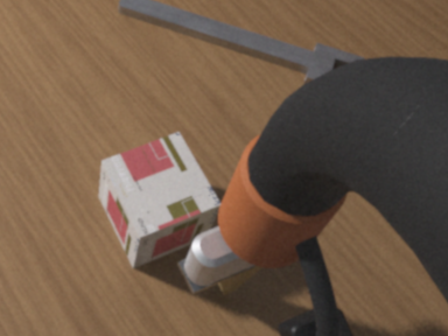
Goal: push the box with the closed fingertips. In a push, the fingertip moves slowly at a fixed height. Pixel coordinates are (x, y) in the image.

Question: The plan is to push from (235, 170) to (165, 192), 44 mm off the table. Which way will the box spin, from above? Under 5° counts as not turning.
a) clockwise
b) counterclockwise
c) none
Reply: c
